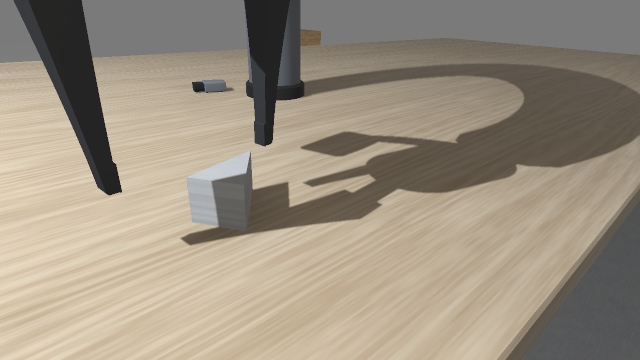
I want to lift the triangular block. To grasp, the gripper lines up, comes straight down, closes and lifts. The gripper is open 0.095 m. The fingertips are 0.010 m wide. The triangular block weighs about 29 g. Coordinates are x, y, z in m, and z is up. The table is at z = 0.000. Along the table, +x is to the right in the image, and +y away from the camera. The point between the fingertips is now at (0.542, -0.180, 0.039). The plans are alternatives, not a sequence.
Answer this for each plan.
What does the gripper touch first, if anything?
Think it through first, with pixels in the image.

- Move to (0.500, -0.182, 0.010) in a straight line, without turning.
Path of the gripper's tip: (199, 163) to (136, 206)
Height above the table: 0.039 m to 0.010 m
After 0.013 m, a finger hits the triangular block at (249, 156).
Answer: The triangular block

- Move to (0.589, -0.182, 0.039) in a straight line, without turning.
Path of the gripper's tip: (199, 163) to (275, 167)
Height above the table: 0.039 m to 0.039 m
Nothing is in the way.
Answer: Nothing

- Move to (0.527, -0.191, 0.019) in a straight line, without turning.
Path of the gripper's tip: (199, 163) to (171, 201)
Height above the table: 0.039 m to 0.019 m
After 0.012 m, a finger hits the triangular block at (249, 157).
Answer: The triangular block
